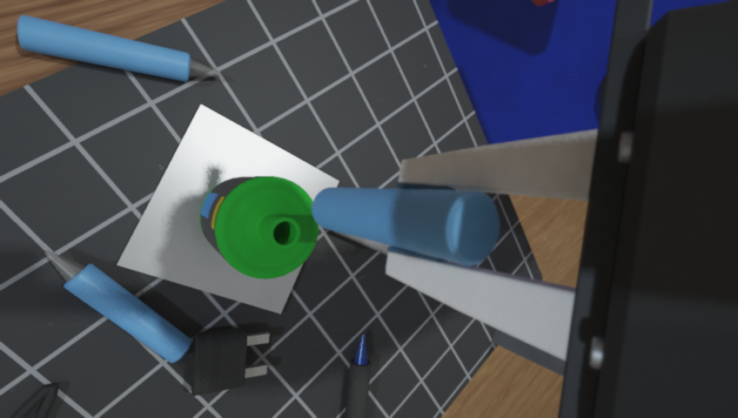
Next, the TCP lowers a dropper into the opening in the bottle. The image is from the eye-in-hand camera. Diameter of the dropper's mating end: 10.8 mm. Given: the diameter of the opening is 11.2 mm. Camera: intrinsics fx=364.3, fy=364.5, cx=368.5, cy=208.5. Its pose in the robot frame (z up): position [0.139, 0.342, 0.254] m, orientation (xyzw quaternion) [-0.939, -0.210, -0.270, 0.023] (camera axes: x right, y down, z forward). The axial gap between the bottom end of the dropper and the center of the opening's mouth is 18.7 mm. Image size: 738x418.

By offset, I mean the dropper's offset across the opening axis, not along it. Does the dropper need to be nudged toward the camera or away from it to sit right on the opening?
Toward it

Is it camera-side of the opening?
No.

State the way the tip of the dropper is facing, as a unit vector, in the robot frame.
[0.00, -0.01, -1.00]

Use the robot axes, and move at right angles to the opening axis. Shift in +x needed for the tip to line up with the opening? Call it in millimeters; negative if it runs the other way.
0.6

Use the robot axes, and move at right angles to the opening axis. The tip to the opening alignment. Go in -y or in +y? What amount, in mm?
-y, 15.2 mm

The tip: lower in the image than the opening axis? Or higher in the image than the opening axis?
Higher

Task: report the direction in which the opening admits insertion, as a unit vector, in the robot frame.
[0.00, 0.00, -1.00]

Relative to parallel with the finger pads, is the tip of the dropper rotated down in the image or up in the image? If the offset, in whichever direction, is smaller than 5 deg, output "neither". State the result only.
neither

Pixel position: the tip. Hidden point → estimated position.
(312, 205)

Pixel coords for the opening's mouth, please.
(285, 233)

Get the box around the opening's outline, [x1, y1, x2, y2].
[273, 221, 296, 245]

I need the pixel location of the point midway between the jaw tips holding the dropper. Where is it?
(398, 217)

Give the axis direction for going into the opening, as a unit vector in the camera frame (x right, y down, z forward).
[-0.52, -0.07, 0.85]

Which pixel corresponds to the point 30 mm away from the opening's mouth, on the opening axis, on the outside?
(309, 242)

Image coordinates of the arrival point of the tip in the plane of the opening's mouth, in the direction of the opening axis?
(297, 203)

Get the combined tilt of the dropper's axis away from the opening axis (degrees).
0 deg
